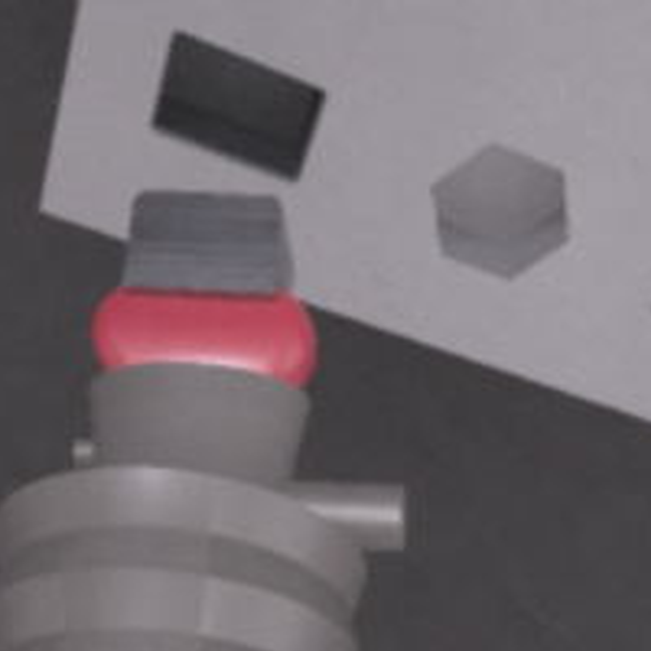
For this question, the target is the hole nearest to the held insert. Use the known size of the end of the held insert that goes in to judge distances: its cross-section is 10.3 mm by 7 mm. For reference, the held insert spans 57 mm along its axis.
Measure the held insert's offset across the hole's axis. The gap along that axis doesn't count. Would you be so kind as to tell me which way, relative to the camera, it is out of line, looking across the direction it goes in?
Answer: Away from the camera
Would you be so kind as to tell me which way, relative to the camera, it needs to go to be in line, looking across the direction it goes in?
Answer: Toward the camera
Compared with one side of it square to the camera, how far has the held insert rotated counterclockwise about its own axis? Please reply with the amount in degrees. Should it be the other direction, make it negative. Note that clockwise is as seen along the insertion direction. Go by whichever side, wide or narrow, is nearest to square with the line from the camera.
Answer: 14
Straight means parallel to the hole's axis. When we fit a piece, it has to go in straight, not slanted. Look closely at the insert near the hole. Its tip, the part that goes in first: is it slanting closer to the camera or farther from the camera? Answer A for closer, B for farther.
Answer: A
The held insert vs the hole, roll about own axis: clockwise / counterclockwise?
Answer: counterclockwise
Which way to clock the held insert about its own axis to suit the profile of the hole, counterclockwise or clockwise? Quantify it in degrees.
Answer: clockwise, 23°
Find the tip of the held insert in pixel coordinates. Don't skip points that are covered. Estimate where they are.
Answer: [218, 223]
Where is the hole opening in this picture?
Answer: [238, 111]
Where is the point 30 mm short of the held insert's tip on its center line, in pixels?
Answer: [181, 595]
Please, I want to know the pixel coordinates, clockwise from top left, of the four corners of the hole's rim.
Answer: [177, 34], [323, 94], [294, 181], [153, 128]
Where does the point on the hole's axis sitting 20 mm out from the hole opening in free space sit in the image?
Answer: [221, 264]
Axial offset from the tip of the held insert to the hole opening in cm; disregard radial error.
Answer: 0.92 cm
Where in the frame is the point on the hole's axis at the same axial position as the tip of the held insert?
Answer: [231, 176]
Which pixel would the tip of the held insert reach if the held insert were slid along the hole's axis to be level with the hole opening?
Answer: [225, 157]
